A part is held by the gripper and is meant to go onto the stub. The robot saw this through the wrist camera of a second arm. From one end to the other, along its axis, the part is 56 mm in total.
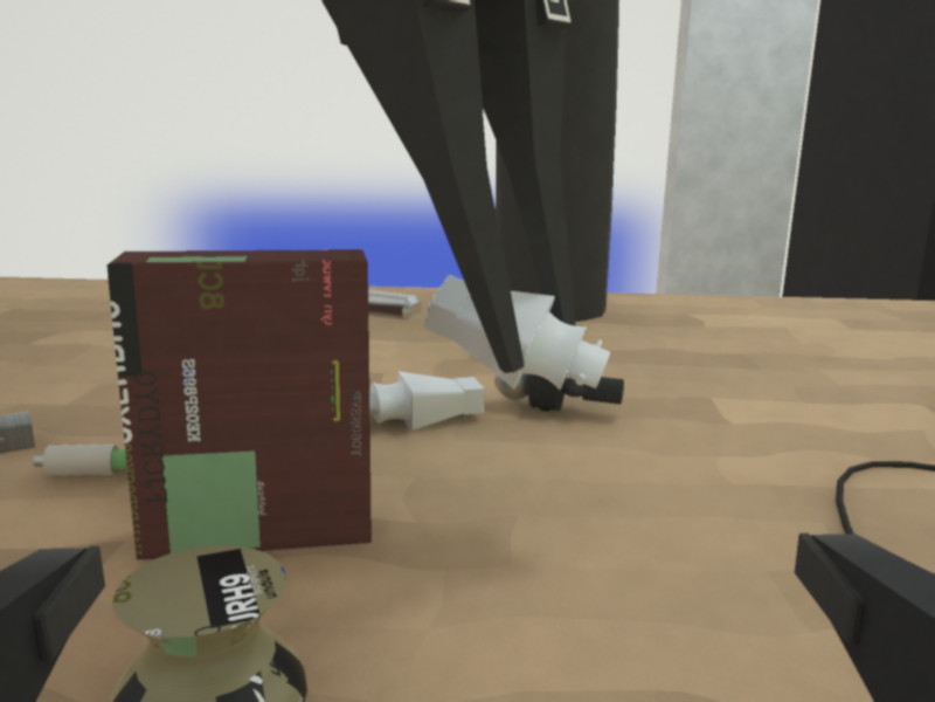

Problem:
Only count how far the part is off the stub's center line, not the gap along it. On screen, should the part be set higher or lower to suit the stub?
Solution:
lower
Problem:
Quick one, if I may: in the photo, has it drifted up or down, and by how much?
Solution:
Up, 3 mm
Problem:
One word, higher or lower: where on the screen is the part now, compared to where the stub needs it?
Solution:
higher
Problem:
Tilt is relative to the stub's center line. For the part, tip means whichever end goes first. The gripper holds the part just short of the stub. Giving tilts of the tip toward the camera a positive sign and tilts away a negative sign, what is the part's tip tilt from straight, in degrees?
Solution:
+14°
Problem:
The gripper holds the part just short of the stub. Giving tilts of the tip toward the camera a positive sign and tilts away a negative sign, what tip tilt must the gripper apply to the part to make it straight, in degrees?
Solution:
-14°
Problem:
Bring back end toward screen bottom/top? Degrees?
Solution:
Toward screen top, 15°
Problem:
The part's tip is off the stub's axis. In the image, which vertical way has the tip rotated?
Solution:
Up
